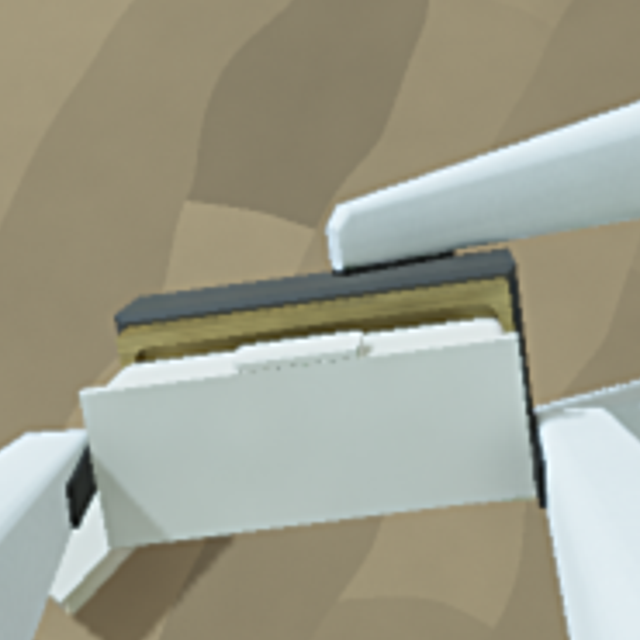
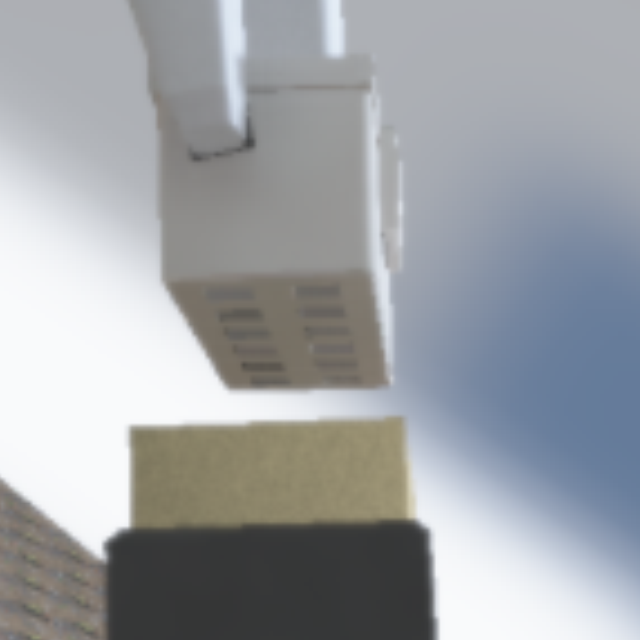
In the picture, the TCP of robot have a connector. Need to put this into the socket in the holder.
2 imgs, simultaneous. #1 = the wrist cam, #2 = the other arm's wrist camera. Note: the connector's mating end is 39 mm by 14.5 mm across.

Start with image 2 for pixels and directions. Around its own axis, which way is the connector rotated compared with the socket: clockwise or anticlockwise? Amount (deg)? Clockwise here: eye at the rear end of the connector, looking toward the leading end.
0 degrees
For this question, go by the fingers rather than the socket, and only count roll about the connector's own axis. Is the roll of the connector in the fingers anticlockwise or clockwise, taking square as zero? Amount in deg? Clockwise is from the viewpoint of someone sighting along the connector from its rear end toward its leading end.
5 degrees anticlockwise
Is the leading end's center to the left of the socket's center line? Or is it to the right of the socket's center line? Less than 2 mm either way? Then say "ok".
ok
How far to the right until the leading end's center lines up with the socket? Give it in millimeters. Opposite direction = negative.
0
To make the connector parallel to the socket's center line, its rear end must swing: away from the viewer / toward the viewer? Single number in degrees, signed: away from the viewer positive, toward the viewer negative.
0
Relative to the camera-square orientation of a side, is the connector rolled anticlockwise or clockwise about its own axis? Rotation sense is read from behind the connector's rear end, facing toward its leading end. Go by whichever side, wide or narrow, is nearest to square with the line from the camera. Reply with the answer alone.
clockwise
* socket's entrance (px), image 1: (323, 393)
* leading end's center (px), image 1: (319, 411)
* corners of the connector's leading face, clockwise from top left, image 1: (119, 366), (500, 316), (517, 455), (143, 503)
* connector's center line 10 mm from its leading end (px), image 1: (312, 433)
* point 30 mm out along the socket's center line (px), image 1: (302, 461)
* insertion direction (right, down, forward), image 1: [0.00, -0.23, 0.97]
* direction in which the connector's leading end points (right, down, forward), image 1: [0.00, -0.23, 0.97]
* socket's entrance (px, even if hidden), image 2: (293, 471)
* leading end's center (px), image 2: (291, 341)
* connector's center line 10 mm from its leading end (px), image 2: (287, 213)
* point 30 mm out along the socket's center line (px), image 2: (282, 87)
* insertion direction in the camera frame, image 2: [0.03, 1.00, -0.06]
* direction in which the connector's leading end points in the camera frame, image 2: [0.03, 1.00, -0.06]
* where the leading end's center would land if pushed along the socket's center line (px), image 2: (295, 470)
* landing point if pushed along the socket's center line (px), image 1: (325, 392)
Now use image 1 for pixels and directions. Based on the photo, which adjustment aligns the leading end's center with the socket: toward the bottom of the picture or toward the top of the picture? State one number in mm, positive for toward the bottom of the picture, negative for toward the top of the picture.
0
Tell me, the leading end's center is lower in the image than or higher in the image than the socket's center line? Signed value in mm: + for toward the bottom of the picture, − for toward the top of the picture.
0
